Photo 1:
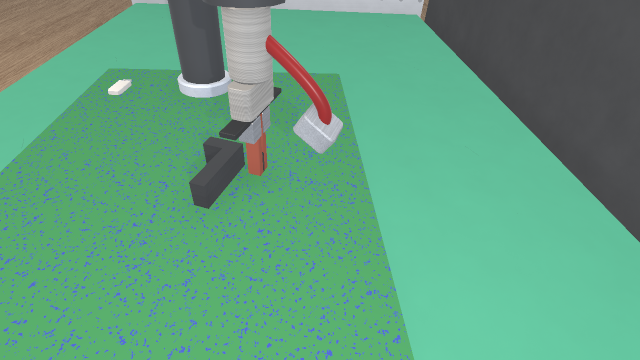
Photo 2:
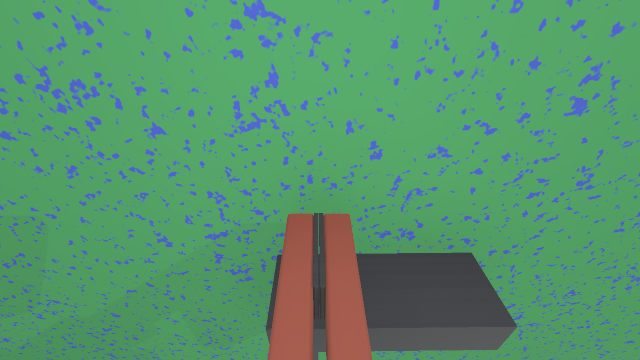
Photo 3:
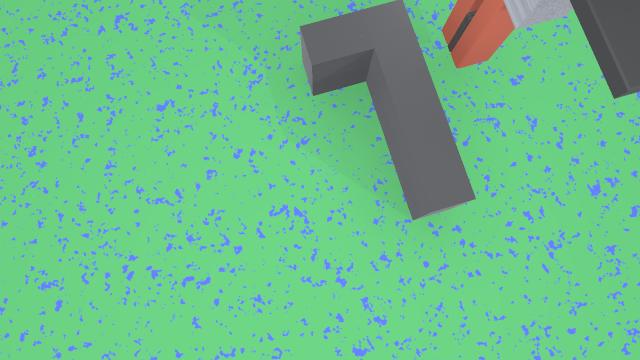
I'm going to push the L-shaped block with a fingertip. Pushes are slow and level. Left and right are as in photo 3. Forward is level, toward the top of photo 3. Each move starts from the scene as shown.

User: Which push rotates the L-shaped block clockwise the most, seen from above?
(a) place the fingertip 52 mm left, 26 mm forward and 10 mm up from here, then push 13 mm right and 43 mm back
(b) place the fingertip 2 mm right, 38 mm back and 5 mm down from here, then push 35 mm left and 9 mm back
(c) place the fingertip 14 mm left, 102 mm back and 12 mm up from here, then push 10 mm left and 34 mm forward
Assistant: (b)

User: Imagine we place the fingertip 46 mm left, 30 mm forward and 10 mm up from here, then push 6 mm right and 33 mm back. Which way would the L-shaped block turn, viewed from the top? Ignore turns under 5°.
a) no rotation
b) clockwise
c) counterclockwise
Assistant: a

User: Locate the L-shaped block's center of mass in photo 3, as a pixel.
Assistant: [390, 100]

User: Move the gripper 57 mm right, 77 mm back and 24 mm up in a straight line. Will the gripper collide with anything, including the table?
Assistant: No

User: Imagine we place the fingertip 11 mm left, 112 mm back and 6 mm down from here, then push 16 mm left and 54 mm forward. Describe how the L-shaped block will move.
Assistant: It slides along with almost no turn.

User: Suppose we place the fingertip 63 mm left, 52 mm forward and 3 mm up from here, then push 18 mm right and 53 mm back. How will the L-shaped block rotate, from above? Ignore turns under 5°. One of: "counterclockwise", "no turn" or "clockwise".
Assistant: no turn
